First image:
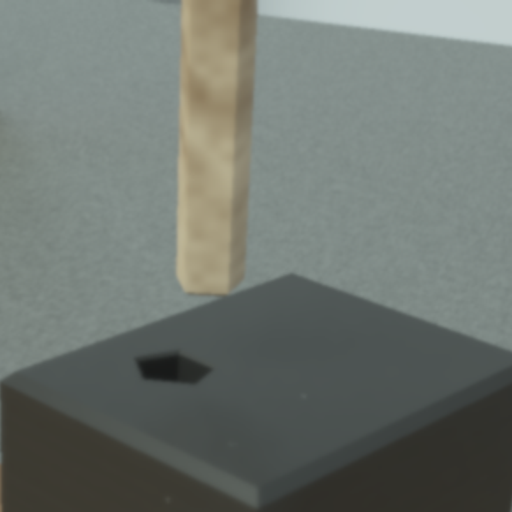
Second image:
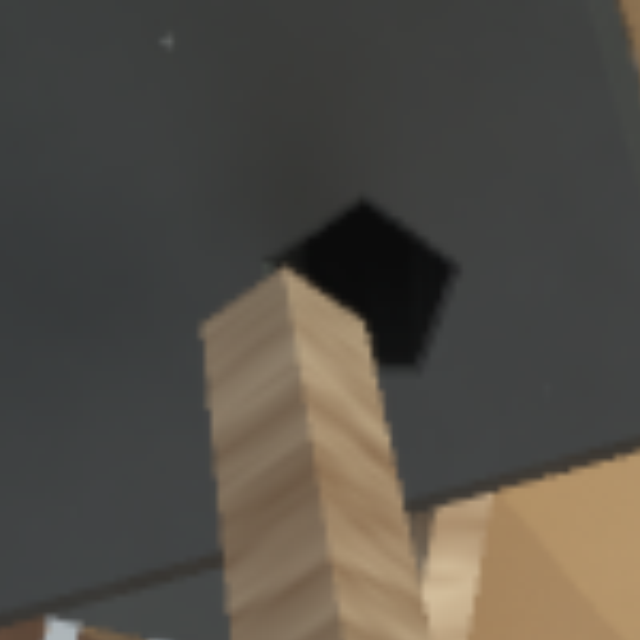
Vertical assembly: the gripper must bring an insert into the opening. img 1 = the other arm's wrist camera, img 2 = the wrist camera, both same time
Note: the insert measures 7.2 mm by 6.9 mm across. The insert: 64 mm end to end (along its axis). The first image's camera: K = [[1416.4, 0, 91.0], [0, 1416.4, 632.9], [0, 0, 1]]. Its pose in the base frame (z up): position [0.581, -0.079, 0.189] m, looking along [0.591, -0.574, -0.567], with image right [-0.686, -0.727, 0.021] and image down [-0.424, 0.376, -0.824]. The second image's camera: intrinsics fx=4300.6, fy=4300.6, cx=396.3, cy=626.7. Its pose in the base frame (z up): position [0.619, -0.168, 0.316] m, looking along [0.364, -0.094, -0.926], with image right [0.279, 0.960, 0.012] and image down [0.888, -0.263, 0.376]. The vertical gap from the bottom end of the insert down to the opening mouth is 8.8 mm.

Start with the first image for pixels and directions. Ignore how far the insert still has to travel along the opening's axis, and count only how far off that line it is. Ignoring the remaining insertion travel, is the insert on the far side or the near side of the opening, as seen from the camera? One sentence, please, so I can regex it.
It is on the far side.
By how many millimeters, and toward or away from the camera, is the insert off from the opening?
1.5 mm away from the camera.
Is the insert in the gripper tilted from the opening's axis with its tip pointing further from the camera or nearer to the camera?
further
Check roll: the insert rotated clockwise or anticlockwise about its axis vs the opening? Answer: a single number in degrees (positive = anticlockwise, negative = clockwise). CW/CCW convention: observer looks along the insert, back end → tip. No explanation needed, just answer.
1
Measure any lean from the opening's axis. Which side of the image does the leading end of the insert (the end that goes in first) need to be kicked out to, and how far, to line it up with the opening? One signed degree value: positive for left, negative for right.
2°
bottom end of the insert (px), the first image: (209, 285)
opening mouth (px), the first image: (173, 367)
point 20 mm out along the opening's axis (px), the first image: (184, 181)
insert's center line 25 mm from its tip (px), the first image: (217, 36)
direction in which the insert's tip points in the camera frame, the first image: [0.02, 0.80, 0.60]
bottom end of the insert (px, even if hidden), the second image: (282, 346)
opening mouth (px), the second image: (360, 295)
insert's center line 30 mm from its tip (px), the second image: (317, 578)
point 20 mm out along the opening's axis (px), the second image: (362, 439)
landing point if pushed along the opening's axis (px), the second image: (284, 286)
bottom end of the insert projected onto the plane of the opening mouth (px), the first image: (203, 363)
